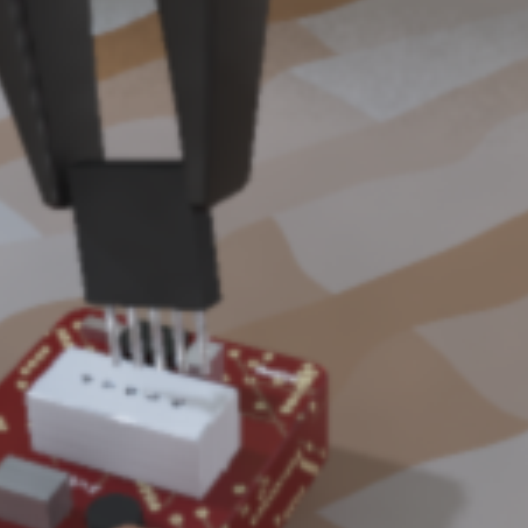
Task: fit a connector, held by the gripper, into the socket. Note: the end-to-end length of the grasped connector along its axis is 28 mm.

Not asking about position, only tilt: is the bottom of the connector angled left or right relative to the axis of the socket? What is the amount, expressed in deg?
Right, 3 degrees
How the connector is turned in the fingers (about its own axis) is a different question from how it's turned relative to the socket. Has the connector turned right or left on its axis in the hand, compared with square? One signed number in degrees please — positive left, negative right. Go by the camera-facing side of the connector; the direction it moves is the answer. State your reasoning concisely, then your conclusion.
Across its bottom, its midline runs from (113, 365) to (210, 373)
Square in the fingers, that would run from (111, 366) to (212, 372)
So it's rolled about 3° left
=> 3
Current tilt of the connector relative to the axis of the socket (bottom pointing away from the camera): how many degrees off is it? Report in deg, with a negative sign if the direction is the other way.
-18
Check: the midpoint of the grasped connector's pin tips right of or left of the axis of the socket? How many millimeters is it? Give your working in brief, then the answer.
Bottom at (161, 369), socket at (130, 390)
Gap along the axis ≈ 4.5 mm
Pushed straight in, it lands at (163, 396)
Its miss has a component of 31.5 px right
Scale that way ≈ 7.43 px/mm
Offset = 31.5 / 7.43 = 4.2 mm
=> Right, 4.2 mm
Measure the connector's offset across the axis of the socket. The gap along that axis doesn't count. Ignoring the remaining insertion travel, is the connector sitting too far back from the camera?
No.
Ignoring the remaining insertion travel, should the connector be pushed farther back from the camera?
Yes.
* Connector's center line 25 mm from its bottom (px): (137, 185)
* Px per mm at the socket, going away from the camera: 4.4
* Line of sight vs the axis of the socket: 53 degrees
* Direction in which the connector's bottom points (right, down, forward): [0.12, 0.95, 0.29]
